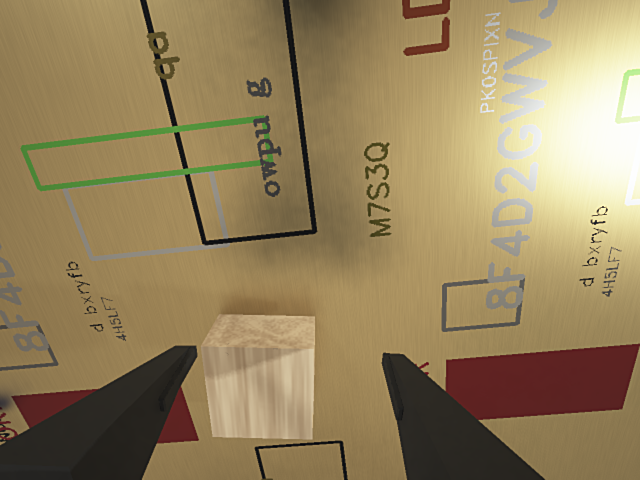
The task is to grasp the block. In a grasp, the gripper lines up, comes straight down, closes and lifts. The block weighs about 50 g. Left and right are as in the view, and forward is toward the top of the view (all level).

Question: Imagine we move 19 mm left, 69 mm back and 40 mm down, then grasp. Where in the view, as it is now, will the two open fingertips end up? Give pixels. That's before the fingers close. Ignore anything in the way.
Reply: (206, 400) and (329, 404)

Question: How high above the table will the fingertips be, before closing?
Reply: 6 mm

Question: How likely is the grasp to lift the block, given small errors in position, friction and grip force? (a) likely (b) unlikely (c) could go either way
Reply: a

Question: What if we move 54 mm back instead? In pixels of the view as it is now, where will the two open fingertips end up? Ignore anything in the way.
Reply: (213, 447) and (374, 453)

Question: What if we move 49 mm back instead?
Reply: (211, 440) and (374, 446)
